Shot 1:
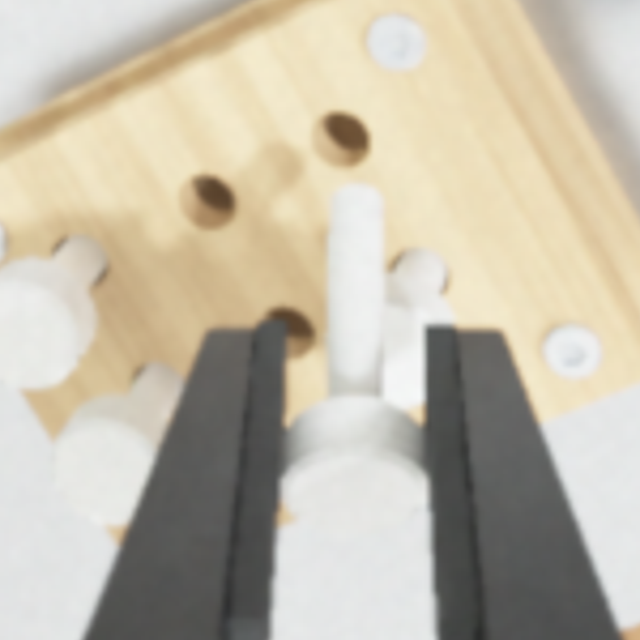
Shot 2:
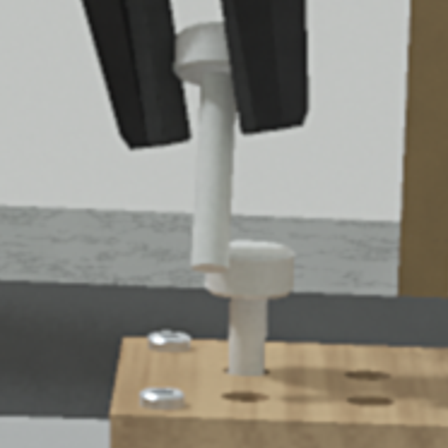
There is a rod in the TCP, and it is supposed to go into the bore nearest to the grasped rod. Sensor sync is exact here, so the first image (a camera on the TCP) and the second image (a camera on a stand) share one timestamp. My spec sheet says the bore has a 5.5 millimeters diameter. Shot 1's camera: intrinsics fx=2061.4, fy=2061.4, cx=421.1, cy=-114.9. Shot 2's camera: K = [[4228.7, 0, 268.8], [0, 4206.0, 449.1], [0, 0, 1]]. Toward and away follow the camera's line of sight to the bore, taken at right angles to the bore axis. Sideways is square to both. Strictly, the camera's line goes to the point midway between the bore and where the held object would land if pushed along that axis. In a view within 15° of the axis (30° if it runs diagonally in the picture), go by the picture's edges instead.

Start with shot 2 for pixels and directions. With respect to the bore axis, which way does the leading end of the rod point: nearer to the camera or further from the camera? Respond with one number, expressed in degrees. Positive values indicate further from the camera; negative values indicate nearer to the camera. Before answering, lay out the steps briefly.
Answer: If it were straight, the rod would be seen about 79° from end-on
It's seen about 104° from end-on
Its tail end leans 104 - 79 = 25° further from the camera, so its leading end points nearer to the camera
Answer: -25

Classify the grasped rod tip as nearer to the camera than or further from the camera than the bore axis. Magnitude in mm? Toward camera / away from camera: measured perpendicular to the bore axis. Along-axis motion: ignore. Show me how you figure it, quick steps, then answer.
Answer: Shot 2: leading end at [209, 268], bore at [245, 396]
Shot 1: leading end at [356, 203], bore at [341, 140]
Let g be the gap along the axis, d the offset away from shot 2's camera, and s the offset to the right in shot 2
s ≈ -4.5 mm
In shot 2 it looks 14.2 mm out along the axis: 0.98 g + 0.21 d = 14.2
In shot 1 it looks 3.6 mm across the axis (right is positive): 0.85 d - 0.52 s = 3.6
Solving: g = 14.2 mm, d = 1.5 mm
Answer: 1.5 mm further

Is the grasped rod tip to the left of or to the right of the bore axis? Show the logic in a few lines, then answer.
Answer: Leading end at [209, 268], bore at [245, 396]
Gap along the axis ≈ 14.2 mm
Pushed straight in, it lands at [205, 392]
Its miss has a component of 39.9 px to the left
Scale that way ≈ 8.96 px/mm
Offset = 39.9 / 8.96 = 4.5 mm
Answer: Left
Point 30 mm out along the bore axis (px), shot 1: [245, 300]
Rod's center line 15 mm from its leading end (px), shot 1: [355, 354]
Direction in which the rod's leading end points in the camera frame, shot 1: [-0.02, -0.62, 0.79]
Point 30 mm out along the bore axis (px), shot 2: [254, 131]
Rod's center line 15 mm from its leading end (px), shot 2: [216, 139]
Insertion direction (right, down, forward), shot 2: [-0.04, 0.97, 0.22]
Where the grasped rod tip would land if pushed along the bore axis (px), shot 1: [393, 134]

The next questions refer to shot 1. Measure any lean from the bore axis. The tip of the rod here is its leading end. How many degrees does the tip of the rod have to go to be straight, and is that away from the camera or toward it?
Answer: 15°, away from the camera

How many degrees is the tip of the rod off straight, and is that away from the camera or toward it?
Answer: 15°, toward the camera

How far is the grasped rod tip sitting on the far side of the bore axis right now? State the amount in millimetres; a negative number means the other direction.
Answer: -3.0

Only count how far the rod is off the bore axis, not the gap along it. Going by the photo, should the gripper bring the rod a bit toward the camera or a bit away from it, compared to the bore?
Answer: A bit away from the camera, 3.0 mm.
